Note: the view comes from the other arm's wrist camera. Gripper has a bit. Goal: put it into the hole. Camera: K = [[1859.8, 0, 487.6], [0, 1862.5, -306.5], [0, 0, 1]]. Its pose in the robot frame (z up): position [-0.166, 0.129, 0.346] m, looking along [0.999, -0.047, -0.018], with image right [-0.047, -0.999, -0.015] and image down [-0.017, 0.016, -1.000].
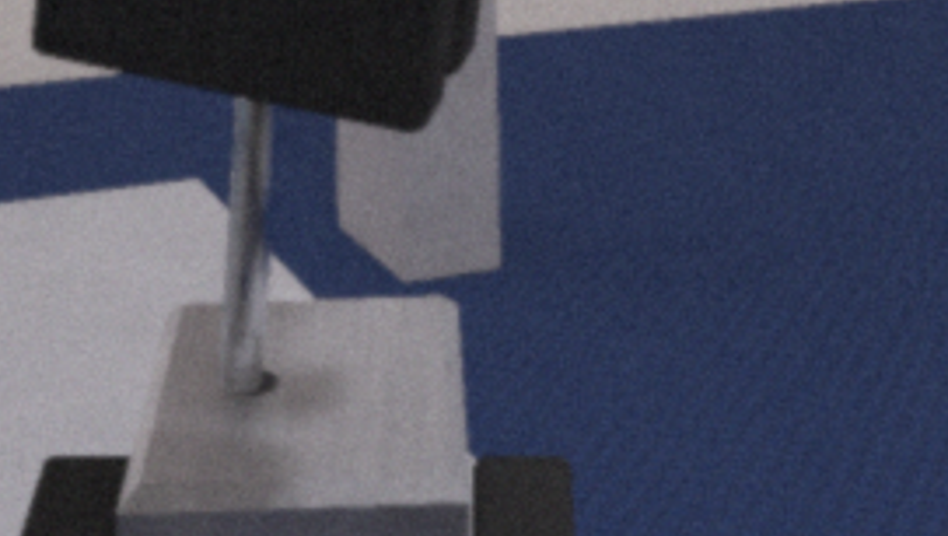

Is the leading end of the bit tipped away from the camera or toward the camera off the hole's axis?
Away
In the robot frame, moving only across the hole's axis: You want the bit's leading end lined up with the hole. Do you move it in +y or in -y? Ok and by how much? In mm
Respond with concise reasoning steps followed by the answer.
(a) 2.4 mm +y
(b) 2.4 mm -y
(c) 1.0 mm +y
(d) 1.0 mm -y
Move right ≈ 1.1 mm, along [0.09, -1.00, 0.01]
Move away from the camera ≈ 0.9 mm, along [0.99, 0.09, 0.12]
y: 1.1 × -1.0 + 0.9 × 0.09 = -1.0 mm
So: d
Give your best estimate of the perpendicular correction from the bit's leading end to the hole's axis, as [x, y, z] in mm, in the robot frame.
[1.0, -1.0, 0.1]
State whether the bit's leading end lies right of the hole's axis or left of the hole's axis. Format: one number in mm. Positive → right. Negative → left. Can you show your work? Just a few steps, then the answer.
Leading end at (239, 384), hole at (254, 382)
Gap along the axis ≈ 0.4 mm
Pushed straight in, it lands at (239, 390)
Its miss has a component of 15.0 px left
Scale that way ≈ 13.85 px/mm
Offset = 15.0 / 13.85 = 1.1 mm
So: -1.1
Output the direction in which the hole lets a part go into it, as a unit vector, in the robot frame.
[0.12, 0.00, -0.99]
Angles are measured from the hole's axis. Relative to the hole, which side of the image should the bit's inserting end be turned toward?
Right
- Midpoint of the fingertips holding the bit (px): (261, 50)
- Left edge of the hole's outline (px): (228, 384)
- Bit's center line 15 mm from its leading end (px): (253, 198)
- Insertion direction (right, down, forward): [0.01, 0.99, 0.14]
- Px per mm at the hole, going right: 13.8
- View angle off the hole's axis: 62°
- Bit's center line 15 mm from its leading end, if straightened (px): (233, 187)
